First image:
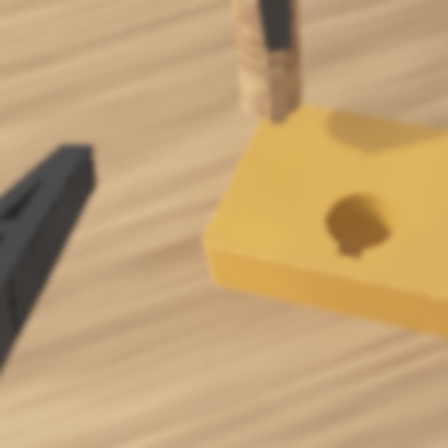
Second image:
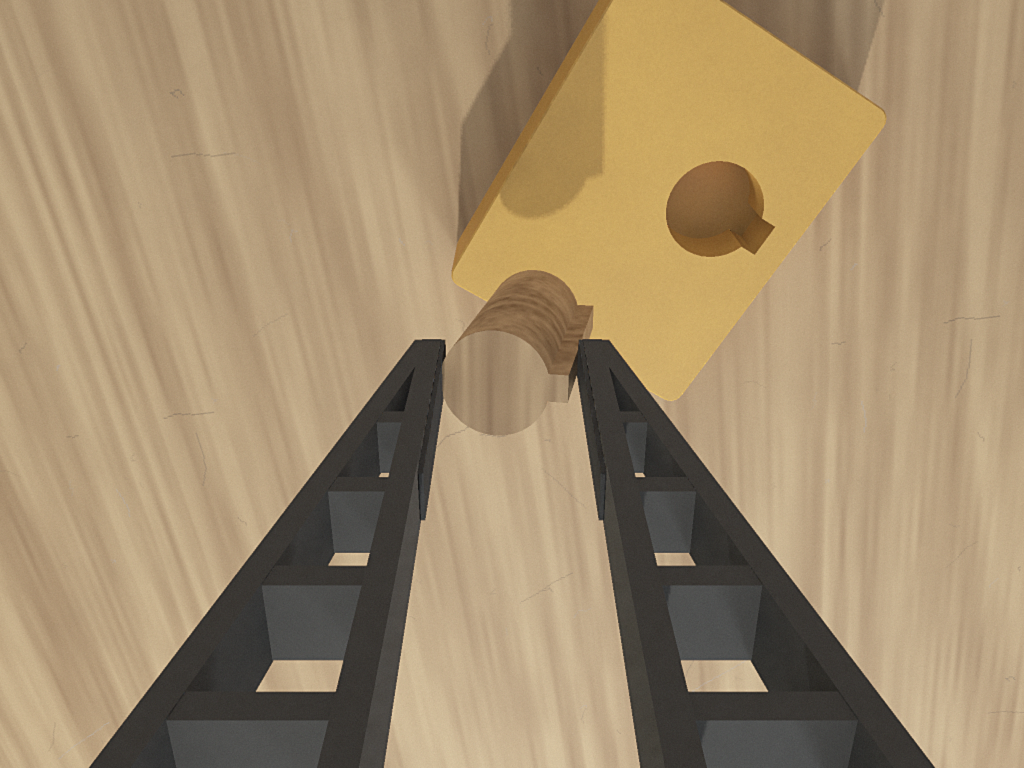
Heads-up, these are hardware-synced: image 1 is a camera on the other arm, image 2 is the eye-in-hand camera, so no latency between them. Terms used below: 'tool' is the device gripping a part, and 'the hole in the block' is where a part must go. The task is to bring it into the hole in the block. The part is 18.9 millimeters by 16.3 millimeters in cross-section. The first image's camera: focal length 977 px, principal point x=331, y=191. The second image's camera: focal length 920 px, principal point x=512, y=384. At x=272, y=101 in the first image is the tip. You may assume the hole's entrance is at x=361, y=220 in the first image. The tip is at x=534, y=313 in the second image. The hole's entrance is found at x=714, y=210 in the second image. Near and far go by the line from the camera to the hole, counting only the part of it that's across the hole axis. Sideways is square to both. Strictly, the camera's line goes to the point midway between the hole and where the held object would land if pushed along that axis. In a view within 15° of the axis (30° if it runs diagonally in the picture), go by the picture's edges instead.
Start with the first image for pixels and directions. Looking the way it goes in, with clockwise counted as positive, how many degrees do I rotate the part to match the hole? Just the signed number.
+30.5

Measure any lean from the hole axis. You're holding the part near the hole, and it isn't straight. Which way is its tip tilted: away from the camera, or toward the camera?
toward

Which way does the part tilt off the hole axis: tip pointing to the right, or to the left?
Left

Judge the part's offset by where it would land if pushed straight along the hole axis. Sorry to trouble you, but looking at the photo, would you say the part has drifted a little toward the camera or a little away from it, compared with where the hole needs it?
away
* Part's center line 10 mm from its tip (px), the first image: x=270, y=69
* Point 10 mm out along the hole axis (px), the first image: x=359, y=195
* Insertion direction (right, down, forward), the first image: [0.07, 0.64, 0.76]
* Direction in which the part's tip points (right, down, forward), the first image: [0.01, 0.78, 0.63]
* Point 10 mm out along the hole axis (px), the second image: x=725, y=225
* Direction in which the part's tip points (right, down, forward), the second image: [0.18, -0.35, 0.92]
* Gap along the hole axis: 14.9 mm
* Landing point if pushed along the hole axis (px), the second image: x=533, y=285
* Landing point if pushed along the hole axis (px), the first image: x=278, y=139
